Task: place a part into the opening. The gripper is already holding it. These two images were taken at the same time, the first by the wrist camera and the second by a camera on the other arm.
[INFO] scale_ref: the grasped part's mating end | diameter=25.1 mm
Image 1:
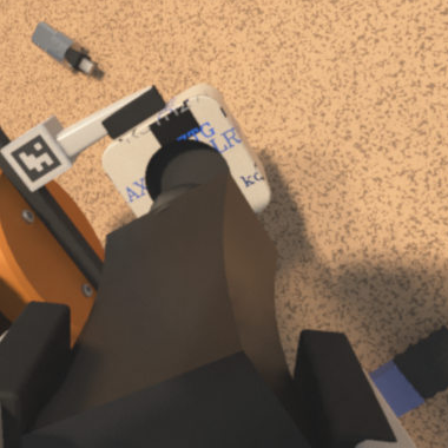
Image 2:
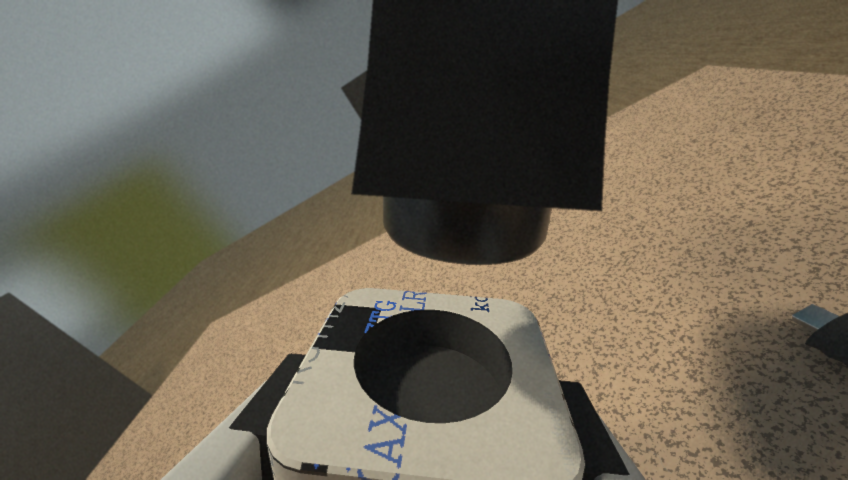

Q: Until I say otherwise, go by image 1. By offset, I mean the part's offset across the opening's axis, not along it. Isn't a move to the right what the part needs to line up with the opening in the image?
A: No
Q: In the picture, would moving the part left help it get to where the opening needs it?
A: Yes
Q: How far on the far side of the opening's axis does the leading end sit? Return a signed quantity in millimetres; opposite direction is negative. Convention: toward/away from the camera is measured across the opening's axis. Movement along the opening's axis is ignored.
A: 1.8
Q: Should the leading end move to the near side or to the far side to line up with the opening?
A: Near side
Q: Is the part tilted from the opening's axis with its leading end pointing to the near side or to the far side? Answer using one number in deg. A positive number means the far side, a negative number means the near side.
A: 0
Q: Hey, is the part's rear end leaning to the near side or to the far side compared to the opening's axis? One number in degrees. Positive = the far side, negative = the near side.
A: 0
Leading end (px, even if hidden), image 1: x=192, y=223
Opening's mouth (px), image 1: x=187, y=180
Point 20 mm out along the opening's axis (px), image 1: x=183, y=208
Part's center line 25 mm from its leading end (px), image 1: x=187, y=279
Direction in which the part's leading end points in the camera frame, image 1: [0.10, -0.36, 0.93]
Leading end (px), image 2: x=462, y=229
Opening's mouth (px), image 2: x=432, y=354
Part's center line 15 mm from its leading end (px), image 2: x=472, y=131
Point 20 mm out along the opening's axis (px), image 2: x=439, y=257
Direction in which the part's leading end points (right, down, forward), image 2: [-0.04, 0.91, 0.40]
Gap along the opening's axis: 24.5 mm
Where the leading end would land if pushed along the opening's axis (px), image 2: x=451, y=351
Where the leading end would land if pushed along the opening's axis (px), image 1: x=196, y=186
